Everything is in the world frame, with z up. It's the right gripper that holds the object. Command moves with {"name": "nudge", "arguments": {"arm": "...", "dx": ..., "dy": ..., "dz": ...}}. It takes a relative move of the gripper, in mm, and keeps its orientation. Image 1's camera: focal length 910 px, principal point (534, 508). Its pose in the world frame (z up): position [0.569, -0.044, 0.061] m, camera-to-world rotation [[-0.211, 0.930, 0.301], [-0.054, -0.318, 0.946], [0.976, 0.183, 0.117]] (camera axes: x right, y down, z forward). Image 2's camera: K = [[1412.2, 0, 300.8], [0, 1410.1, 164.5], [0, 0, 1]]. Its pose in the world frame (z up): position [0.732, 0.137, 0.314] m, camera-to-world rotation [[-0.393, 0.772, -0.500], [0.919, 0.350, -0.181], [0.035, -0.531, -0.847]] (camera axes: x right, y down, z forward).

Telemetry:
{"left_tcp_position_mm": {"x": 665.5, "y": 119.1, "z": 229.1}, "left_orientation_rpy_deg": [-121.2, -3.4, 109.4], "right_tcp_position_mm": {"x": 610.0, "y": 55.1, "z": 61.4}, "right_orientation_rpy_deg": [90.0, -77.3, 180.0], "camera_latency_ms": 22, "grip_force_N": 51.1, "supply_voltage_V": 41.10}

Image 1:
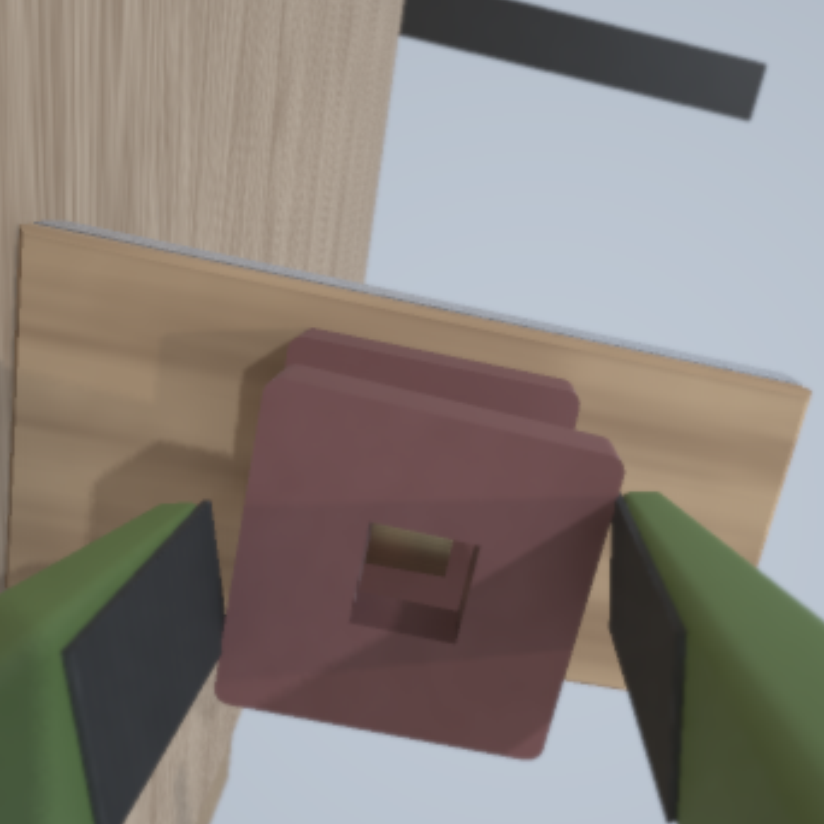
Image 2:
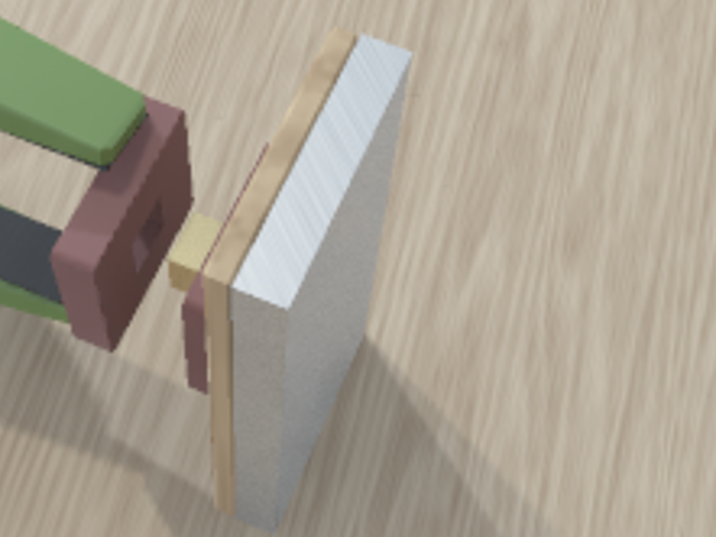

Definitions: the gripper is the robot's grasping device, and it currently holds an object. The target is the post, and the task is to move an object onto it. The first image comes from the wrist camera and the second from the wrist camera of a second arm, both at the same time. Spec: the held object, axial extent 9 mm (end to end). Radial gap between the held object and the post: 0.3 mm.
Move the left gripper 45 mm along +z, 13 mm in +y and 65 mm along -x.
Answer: {"name": "nudge", "arguments": {"arm": "left", "dx": -65.0, "dy": 13.0, "dz": 45.0}}

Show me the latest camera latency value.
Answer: 22 ms
